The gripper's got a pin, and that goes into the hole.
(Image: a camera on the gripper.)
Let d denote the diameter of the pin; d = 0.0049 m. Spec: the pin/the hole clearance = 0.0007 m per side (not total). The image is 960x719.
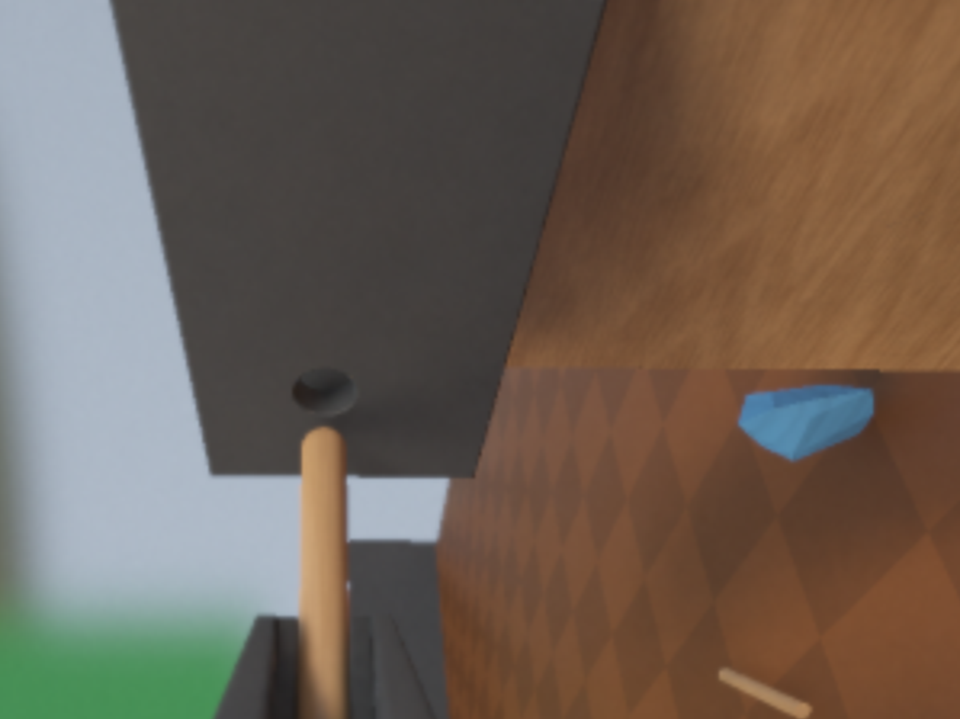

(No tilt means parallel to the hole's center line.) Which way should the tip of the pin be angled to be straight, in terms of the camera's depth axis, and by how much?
Toward the camera, 2°

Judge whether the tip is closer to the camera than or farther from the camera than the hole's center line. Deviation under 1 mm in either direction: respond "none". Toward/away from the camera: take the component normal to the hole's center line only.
farther

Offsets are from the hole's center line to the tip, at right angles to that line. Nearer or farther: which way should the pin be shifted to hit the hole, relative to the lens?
Nearer

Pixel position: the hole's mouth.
(325, 392)

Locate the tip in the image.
(324, 434)

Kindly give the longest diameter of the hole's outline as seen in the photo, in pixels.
61

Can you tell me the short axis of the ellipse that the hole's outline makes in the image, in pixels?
45

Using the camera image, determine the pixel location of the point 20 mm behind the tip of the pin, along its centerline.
(324, 591)

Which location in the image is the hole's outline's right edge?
(355, 393)

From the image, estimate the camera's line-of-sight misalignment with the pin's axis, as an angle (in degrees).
47

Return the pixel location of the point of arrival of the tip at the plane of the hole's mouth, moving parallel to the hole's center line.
(324, 424)

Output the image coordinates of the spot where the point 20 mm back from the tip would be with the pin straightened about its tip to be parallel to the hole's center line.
(322, 594)

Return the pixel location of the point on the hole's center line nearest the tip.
(325, 403)
